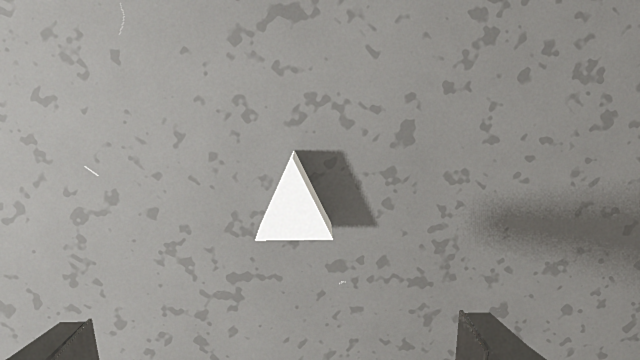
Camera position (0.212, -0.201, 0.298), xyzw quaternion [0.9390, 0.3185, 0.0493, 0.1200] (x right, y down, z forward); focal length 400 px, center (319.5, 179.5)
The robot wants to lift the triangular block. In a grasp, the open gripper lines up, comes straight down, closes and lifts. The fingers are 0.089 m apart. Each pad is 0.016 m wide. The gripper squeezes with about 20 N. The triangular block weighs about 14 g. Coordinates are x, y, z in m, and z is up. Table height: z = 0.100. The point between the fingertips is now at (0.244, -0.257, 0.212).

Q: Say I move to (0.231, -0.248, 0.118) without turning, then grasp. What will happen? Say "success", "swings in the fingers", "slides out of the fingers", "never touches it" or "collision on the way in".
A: success

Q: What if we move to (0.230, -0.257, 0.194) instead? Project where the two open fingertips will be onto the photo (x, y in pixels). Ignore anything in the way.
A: (85, 276) and (396, 269)

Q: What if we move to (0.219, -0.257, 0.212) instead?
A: (0, 290) and (377, 281)
